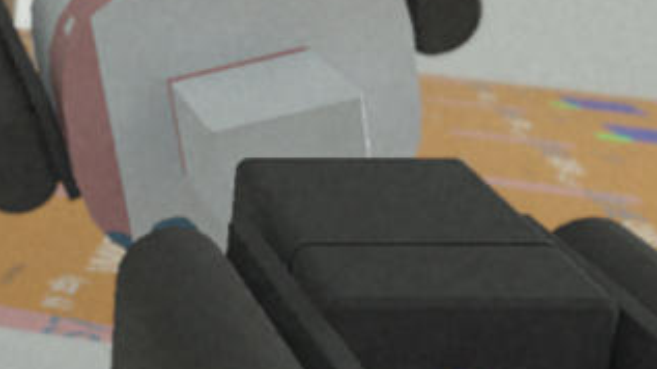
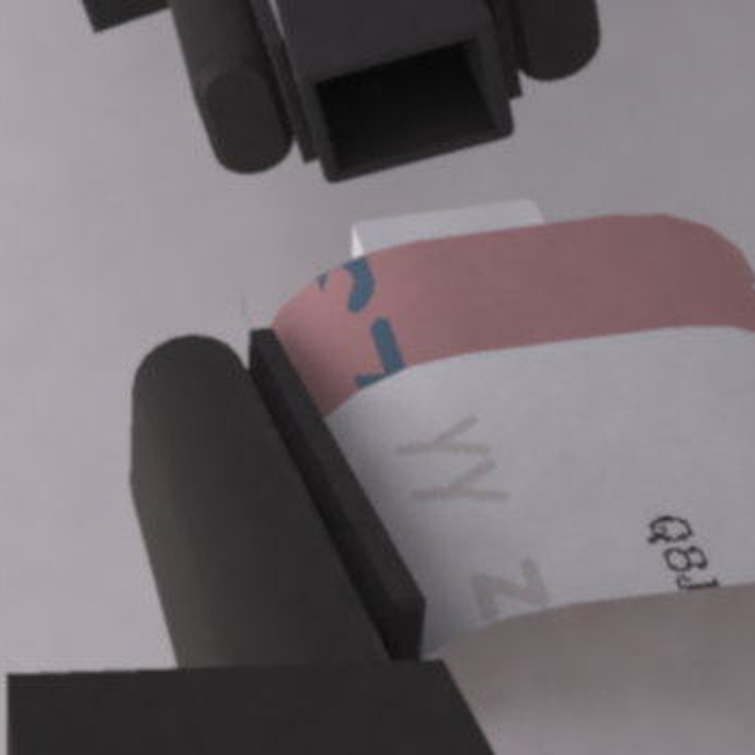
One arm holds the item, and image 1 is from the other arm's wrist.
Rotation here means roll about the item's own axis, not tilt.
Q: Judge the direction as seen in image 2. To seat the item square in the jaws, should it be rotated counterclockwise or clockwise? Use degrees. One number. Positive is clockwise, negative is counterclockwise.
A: +8

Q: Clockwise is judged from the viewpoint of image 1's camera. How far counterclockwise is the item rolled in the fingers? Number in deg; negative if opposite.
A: -8

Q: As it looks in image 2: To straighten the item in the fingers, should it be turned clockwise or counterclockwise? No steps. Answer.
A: clockwise
